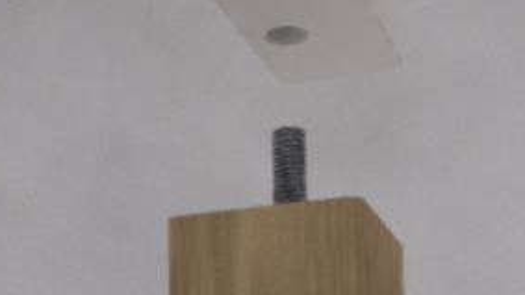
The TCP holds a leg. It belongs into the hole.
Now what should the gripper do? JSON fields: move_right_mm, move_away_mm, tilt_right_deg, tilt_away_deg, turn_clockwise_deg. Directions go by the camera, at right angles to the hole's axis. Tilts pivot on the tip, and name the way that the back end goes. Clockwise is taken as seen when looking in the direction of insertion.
{"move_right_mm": 0.0, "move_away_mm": 0.0, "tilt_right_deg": 0, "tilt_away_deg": 0, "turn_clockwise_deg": 0}
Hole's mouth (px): [287, 36]
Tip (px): [288, 131]
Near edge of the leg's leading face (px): [288, 125]
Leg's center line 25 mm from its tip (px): [291, 277]
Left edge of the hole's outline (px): [265, 37]
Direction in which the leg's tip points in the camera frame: [-0.02, -0.99, 0.16]
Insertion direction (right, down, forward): [-0.02, -0.99, 0.16]
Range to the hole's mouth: 21.2 cm
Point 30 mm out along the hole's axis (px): [290, 207]

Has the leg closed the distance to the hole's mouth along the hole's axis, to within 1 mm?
No
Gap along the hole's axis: 17 mm
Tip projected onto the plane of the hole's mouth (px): [287, 36]
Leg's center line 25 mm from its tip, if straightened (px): [291, 277]
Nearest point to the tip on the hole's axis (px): [288, 131]
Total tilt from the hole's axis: 0.0°
